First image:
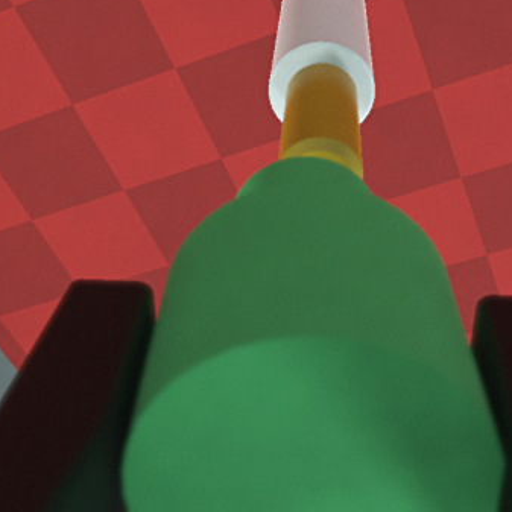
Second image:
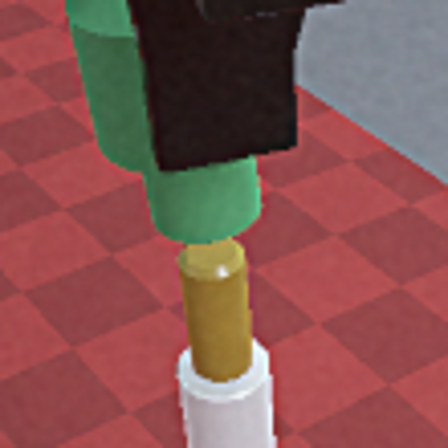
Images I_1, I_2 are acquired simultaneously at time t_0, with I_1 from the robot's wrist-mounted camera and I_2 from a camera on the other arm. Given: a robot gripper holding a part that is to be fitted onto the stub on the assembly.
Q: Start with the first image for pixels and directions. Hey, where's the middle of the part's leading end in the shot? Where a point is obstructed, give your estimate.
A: (304, 221)
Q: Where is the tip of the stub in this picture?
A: (319, 180)
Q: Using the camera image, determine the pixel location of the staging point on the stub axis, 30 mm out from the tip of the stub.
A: (317, 299)
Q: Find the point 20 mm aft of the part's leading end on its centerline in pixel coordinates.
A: (306, 302)
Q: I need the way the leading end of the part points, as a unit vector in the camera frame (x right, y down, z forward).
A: [0.03, -0.42, 0.91]
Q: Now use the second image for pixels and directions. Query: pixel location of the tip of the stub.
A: (210, 251)
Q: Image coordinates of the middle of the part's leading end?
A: (207, 210)
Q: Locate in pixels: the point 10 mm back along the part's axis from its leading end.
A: (199, 169)
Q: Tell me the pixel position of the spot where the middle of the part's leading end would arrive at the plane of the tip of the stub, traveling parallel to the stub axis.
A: (211, 258)
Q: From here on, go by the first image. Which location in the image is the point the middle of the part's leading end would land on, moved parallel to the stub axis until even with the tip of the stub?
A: (306, 178)
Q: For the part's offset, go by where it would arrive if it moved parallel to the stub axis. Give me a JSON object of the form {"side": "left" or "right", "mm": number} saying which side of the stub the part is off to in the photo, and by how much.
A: {"side": "left", "mm": 2.1}
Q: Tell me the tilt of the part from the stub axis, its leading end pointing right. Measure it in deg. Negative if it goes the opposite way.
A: -2
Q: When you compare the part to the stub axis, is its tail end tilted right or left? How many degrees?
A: 2° right
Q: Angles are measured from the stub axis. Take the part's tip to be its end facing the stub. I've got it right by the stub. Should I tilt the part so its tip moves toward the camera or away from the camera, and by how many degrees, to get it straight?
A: Tip toward the camera, 3°
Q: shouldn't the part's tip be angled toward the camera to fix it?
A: yes
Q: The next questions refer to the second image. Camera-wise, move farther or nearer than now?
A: Farther
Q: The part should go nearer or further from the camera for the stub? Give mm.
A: Further, 2.2 mm.
